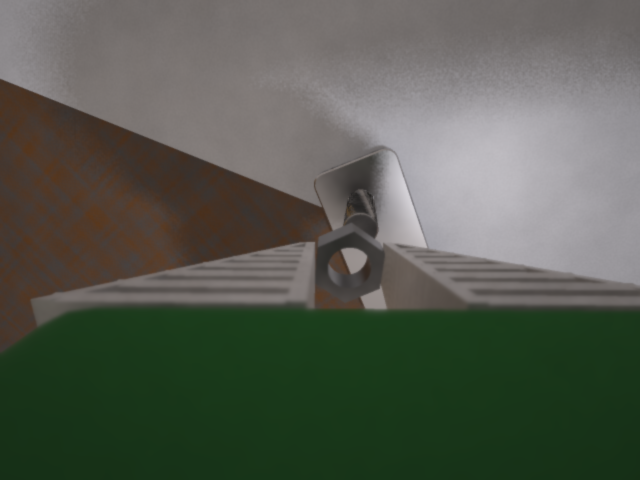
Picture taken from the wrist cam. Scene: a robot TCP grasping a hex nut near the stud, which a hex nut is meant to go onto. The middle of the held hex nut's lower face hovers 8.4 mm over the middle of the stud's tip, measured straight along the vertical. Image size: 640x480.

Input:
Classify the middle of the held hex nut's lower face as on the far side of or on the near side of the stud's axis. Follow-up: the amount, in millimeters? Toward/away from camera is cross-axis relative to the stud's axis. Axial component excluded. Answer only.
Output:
6.2 mm to the far side
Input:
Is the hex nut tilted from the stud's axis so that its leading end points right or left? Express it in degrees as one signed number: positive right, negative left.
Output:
-6
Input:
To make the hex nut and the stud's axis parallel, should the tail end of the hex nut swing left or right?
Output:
left
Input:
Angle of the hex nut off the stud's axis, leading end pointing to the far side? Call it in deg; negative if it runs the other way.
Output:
2
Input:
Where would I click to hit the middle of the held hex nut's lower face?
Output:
(347, 256)
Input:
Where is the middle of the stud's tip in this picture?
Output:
(360, 230)
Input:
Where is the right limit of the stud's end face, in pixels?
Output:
(377, 231)
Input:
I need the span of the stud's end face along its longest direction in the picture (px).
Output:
35
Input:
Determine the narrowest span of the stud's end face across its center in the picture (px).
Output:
33
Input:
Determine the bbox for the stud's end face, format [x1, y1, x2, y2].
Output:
[343, 213, 377, 246]
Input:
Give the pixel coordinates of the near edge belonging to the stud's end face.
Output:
(361, 213)
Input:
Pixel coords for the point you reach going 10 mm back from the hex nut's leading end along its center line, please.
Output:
(349, 268)
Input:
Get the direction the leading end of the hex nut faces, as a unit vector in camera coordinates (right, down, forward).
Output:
[0.01, -0.30, 0.95]
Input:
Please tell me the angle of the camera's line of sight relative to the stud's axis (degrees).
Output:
18
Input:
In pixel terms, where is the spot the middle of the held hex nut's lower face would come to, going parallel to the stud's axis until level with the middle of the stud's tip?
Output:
(348, 246)
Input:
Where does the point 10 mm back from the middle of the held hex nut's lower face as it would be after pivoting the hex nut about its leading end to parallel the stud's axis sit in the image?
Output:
(345, 269)
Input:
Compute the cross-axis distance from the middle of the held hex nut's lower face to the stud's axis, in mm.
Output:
7.3
